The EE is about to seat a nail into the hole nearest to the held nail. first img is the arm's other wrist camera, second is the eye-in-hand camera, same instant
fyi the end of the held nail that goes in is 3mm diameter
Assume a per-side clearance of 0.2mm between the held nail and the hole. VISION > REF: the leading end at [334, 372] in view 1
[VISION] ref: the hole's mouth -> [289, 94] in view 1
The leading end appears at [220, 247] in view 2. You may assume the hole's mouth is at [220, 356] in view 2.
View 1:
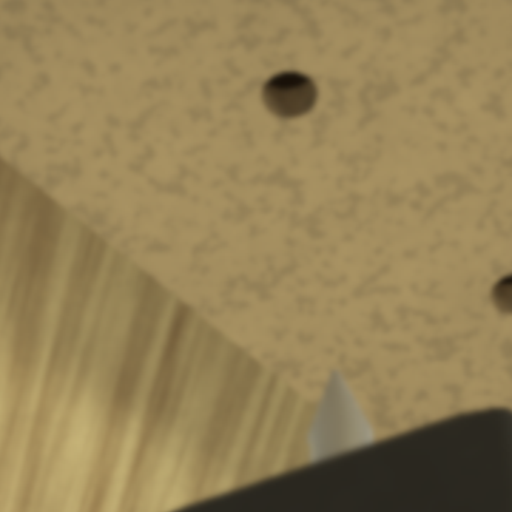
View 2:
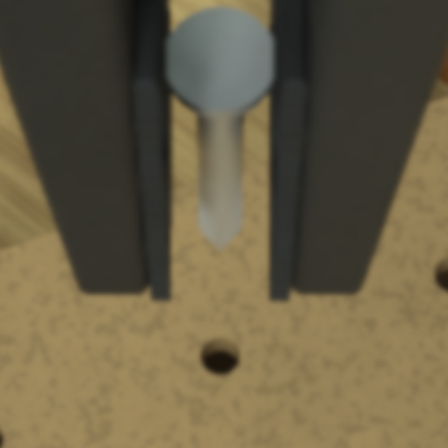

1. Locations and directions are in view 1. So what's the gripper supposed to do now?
Move the nail 1.1 mm left. Then guide it straight in.
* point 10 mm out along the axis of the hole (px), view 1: [297, 195]
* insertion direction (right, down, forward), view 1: [-0.05, -0.56, 0.83]
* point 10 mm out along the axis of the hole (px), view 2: [220, 312]
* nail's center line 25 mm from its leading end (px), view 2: [220, 79]
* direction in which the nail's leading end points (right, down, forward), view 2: [0.00, 0.18, 0.98]
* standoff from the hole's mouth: 25.5 mm
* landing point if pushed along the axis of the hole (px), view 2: [220, 370]
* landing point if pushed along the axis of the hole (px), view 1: [308, 87]
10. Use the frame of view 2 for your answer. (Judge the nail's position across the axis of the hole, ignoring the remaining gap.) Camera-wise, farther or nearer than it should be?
Nearer
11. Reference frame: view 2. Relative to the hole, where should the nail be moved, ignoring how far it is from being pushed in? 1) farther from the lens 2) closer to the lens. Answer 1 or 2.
1
